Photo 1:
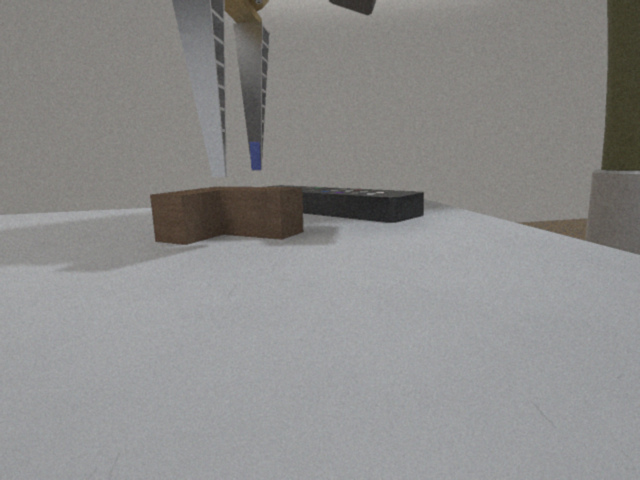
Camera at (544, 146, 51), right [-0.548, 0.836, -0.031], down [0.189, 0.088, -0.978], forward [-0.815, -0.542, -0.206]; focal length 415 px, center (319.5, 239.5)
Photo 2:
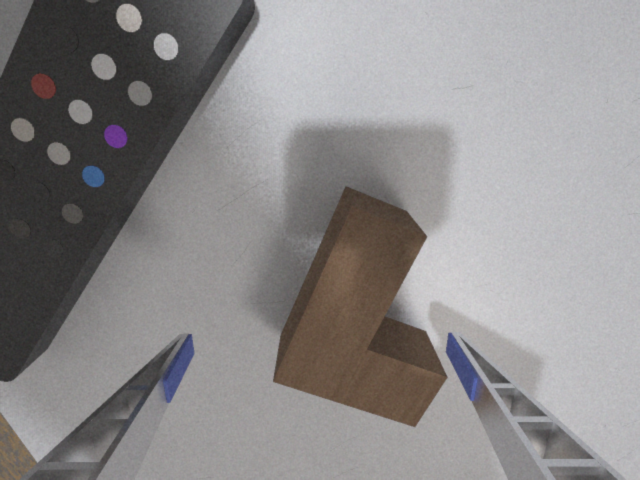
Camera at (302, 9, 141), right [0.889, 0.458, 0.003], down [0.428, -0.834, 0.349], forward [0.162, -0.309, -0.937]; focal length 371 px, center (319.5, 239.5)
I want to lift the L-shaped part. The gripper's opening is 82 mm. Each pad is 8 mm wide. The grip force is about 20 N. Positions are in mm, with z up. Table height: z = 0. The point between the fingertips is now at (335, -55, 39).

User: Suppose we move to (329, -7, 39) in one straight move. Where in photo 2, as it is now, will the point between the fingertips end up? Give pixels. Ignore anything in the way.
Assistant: (379, 204)

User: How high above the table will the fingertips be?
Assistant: 39 mm

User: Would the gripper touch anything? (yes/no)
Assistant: no
